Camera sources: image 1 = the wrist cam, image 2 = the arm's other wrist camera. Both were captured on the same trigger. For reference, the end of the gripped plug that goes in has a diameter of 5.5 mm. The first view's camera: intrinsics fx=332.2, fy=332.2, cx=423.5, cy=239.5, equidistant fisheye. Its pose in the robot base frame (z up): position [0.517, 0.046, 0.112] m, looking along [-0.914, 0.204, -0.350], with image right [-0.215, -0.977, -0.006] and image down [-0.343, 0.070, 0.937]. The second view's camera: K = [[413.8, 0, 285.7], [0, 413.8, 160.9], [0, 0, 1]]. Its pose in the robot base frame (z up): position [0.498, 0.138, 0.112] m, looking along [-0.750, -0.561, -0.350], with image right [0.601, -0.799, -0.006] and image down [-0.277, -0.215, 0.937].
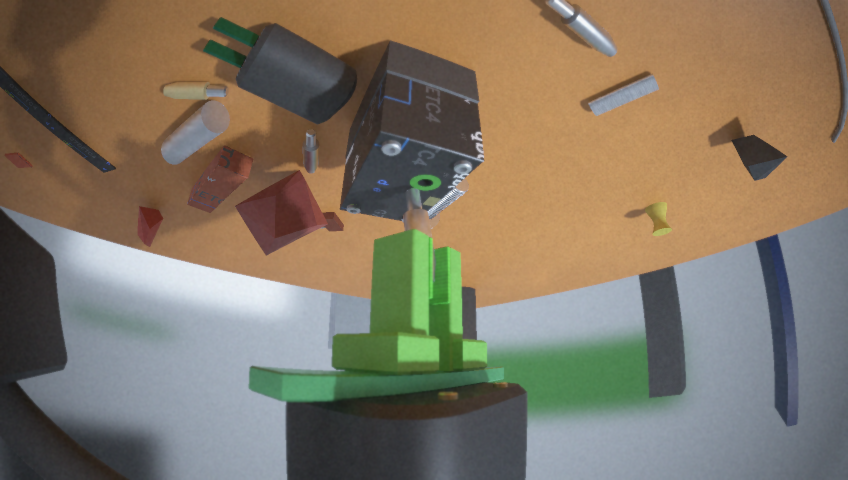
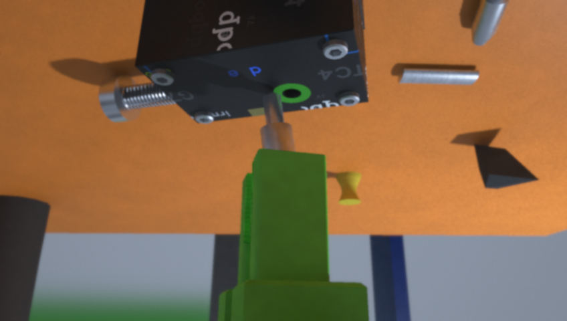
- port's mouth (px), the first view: (425, 182)
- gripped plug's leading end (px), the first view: (412, 190)
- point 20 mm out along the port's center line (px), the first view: (425, 231)
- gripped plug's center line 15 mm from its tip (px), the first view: (416, 224)
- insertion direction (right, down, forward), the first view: [0.01, -0.94, 0.35]
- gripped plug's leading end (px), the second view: (271, 94)
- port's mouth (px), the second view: (291, 93)
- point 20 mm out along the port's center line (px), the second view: (291, 154)
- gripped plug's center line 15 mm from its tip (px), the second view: (277, 141)
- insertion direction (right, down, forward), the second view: [0.01, -0.94, 0.35]
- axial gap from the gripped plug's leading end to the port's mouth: 1.4 mm
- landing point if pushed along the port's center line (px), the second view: (271, 90)
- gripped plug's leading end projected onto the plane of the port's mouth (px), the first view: (412, 187)

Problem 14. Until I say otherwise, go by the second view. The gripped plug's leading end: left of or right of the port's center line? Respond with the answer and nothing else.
left

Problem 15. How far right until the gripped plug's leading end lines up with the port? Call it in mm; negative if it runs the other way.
6.2

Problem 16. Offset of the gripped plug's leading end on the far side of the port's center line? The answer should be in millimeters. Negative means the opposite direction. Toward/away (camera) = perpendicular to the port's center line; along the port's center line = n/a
-1.4

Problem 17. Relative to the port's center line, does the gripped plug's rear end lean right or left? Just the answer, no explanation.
right
